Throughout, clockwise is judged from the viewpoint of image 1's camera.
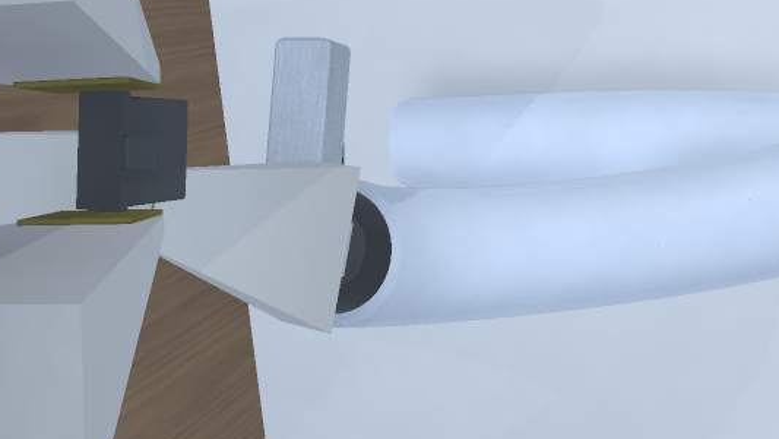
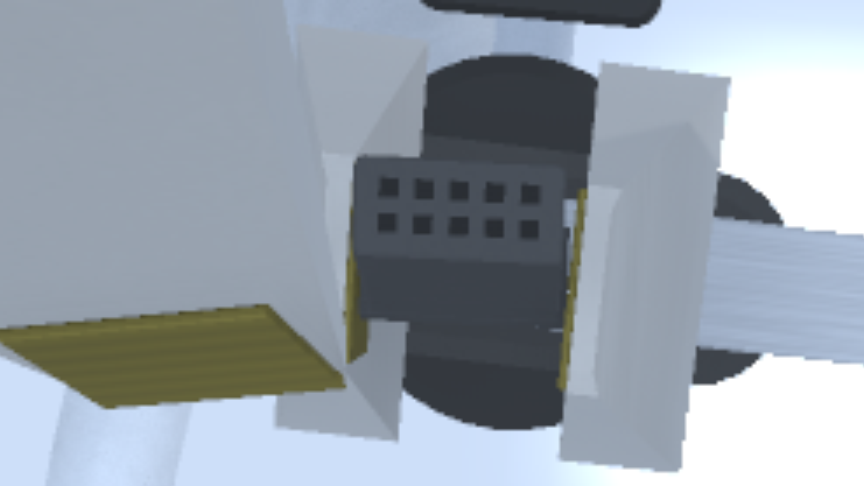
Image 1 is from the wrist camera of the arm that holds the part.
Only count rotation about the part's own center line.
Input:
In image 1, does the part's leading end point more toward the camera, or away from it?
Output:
Away
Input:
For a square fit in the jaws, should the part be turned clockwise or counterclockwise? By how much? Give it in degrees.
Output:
Counterclockwise, 4°
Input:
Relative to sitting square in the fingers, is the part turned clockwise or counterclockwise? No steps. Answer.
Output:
Clockwise
